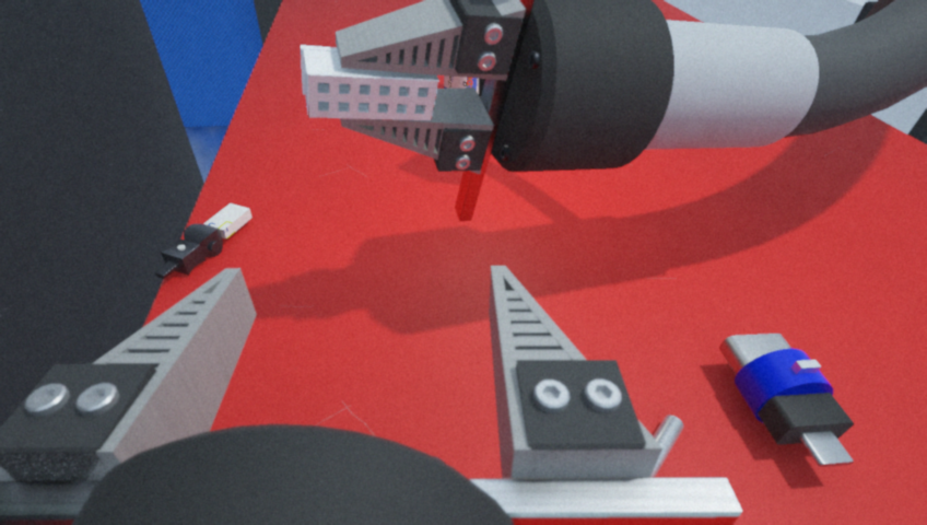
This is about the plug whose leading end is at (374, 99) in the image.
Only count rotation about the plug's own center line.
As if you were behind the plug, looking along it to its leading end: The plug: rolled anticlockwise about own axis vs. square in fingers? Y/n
Yes

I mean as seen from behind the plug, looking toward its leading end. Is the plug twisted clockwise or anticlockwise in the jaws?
Anticlockwise

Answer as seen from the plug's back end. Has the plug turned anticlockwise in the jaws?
Yes

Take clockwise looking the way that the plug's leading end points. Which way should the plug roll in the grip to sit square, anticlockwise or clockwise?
Clockwise
